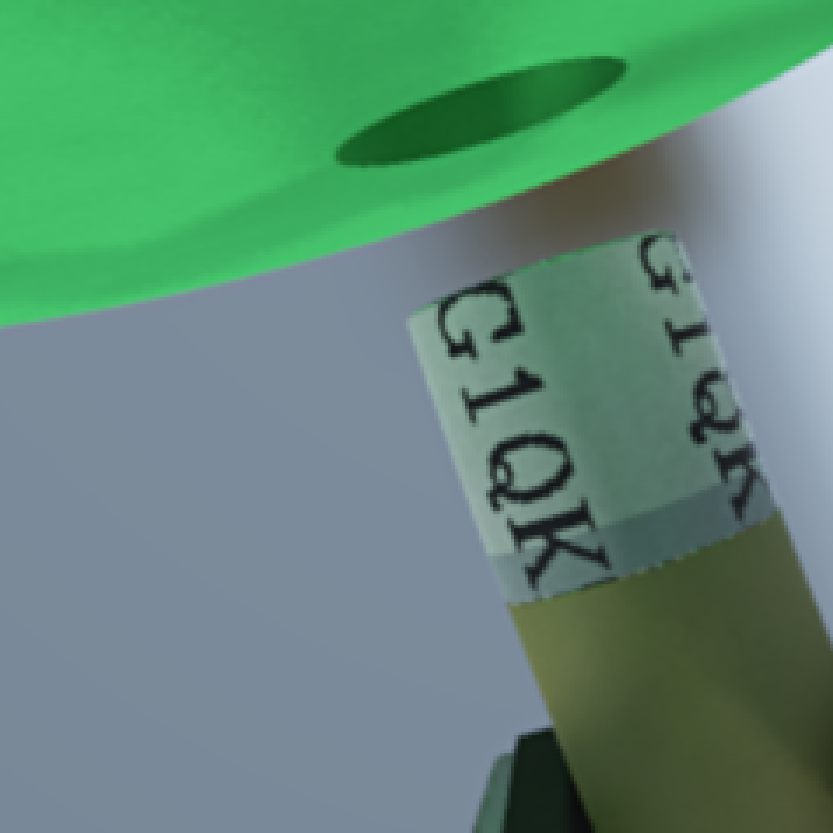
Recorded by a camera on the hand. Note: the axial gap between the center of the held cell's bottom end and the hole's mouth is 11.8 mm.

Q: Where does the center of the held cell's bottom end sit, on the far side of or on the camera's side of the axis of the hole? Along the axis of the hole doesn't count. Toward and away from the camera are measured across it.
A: Far side
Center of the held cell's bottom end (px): (540,274)
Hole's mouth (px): (482,114)
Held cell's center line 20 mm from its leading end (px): (632,528)
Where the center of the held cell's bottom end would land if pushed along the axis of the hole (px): (490,127)
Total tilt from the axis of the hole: 0°
